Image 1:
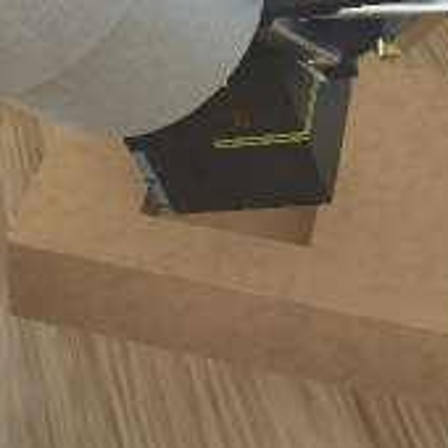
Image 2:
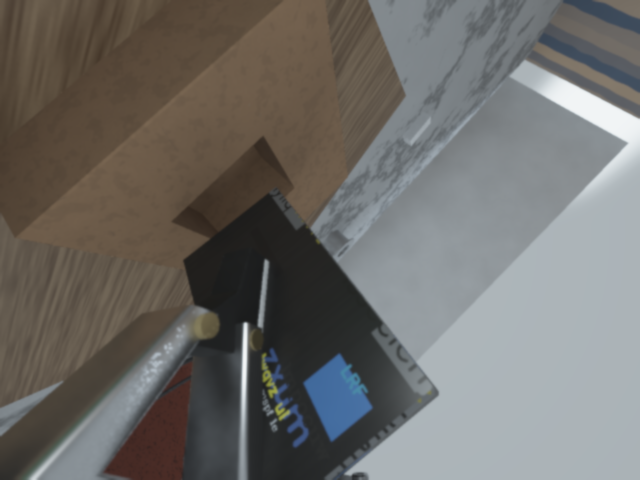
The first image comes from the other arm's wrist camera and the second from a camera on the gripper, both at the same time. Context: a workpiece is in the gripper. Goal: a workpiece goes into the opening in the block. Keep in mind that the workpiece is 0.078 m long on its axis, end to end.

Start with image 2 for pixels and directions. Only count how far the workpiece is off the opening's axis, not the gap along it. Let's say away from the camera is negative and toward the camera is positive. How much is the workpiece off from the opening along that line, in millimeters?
-6.3 mm
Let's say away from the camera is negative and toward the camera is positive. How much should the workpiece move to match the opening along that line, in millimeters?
+6.3 mm
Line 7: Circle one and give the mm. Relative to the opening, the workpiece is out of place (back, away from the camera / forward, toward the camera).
Back, away from the camera, 6.3 mm
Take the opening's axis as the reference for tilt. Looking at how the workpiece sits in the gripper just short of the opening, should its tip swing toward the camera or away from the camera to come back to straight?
Its tip should swing 21° toward the camera.
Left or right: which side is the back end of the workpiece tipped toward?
Left
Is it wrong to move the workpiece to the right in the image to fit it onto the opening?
No
